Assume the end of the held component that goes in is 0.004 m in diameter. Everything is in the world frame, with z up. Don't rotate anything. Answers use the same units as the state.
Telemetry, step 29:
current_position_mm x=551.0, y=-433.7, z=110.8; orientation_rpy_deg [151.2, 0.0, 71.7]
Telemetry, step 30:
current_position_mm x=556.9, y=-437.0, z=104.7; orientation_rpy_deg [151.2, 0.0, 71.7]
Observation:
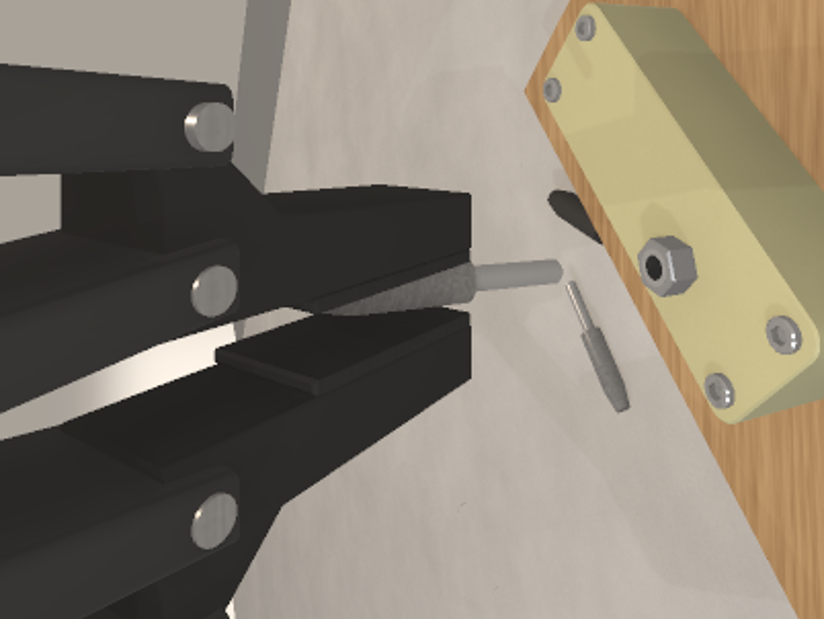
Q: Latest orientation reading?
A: [151.2, 0.0, 71.7]
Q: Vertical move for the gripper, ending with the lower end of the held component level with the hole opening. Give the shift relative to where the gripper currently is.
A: x=0.0, y=0.0, z=-25.1
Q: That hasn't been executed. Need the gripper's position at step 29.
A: x=551.0, y=-433.7, z=110.8
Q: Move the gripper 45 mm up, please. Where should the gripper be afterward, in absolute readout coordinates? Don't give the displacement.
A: x=556.9, y=-437.0, z=149.7
